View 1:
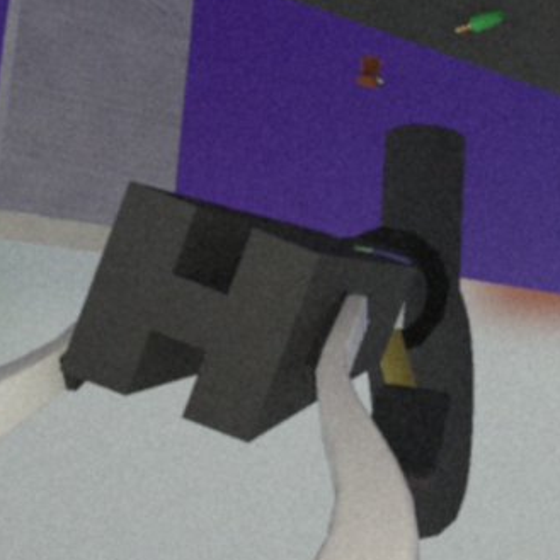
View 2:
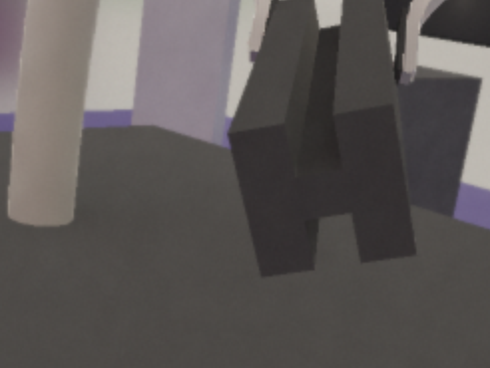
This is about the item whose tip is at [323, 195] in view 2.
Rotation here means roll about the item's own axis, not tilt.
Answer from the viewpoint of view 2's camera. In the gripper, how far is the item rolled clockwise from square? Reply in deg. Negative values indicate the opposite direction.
-19.3
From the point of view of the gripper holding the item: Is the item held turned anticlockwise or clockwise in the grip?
clockwise
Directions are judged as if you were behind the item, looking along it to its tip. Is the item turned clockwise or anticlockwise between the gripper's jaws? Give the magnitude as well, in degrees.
clockwise, 19.3°
